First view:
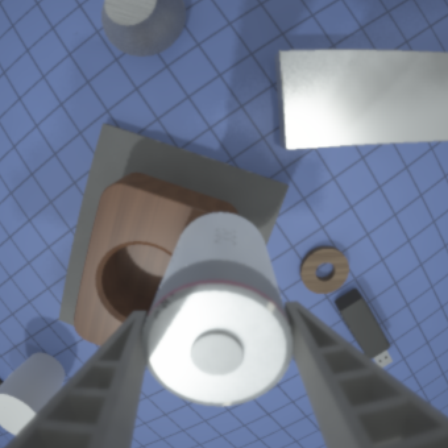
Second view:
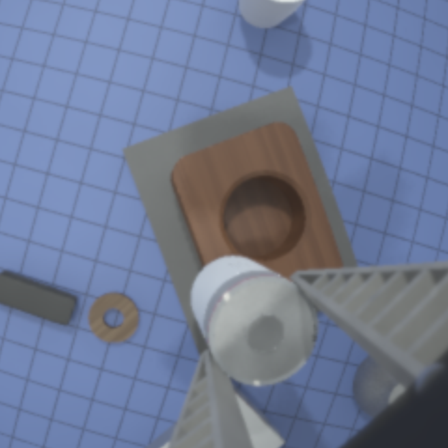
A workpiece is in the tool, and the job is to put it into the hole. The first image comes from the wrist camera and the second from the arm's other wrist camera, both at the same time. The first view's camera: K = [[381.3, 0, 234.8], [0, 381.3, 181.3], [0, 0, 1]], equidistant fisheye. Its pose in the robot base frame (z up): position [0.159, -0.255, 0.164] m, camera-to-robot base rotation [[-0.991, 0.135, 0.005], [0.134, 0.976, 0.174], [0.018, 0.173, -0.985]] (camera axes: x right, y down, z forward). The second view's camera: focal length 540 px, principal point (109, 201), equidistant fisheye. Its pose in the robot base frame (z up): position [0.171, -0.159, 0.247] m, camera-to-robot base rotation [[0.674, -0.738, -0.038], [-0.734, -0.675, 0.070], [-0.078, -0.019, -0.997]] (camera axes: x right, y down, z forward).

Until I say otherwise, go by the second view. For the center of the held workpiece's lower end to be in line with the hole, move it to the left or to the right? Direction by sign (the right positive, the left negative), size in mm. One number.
14.2

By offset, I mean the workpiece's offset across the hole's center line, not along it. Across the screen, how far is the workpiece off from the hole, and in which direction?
14.2 mm to the left

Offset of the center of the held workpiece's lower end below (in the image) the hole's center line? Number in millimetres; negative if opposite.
31.3

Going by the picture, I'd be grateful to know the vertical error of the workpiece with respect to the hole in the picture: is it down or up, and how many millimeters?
Down, 31.3 mm

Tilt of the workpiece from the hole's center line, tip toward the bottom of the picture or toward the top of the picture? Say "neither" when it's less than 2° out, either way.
neither

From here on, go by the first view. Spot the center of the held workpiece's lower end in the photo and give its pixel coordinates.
(221, 256)

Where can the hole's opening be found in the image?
(142, 288)

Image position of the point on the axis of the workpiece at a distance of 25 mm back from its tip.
(220, 284)

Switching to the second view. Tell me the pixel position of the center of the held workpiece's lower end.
(231, 297)

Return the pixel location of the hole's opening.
(266, 218)

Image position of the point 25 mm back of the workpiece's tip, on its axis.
(243, 309)

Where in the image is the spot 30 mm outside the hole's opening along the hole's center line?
(284, 219)

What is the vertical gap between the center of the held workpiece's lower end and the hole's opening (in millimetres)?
3.0

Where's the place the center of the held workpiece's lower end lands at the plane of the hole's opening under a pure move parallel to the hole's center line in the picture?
(230, 295)

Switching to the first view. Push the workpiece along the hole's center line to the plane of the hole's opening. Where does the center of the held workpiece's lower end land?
(221, 253)
